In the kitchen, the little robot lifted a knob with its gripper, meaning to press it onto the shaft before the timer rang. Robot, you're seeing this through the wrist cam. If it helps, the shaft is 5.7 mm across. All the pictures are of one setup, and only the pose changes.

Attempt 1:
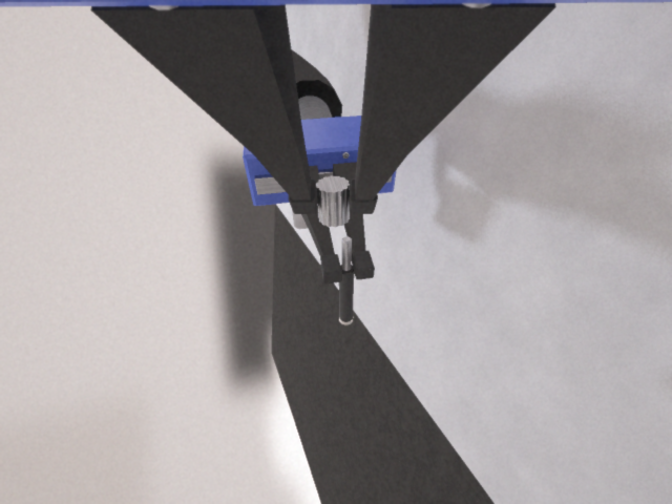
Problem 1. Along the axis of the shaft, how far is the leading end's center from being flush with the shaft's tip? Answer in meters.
0.0278 m

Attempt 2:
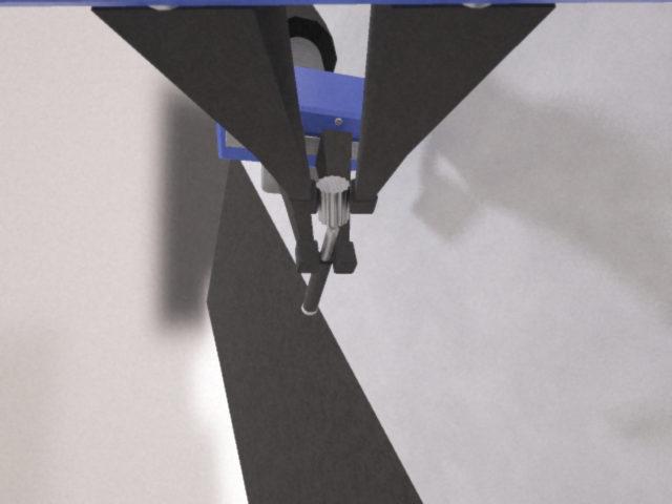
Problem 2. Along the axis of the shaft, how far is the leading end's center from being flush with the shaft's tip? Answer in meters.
0.0054 m

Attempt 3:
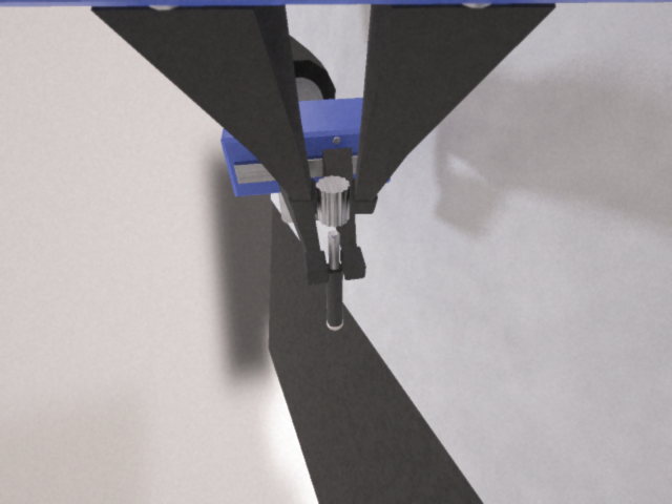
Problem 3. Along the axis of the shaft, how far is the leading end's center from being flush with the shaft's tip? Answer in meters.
0.0090 m

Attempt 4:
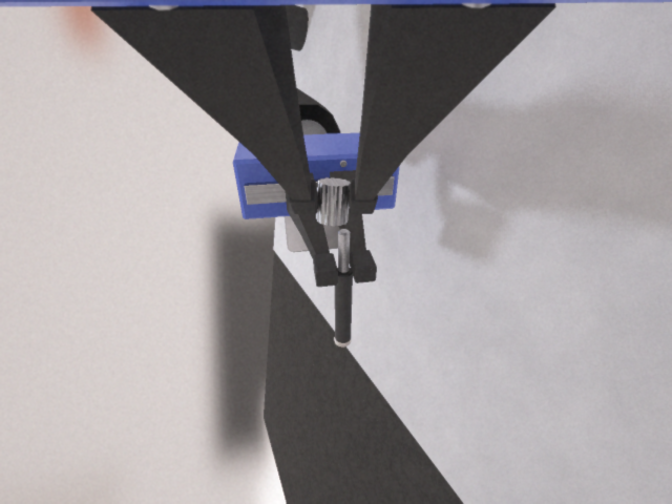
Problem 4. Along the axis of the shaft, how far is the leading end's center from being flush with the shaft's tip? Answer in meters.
0.0073 m
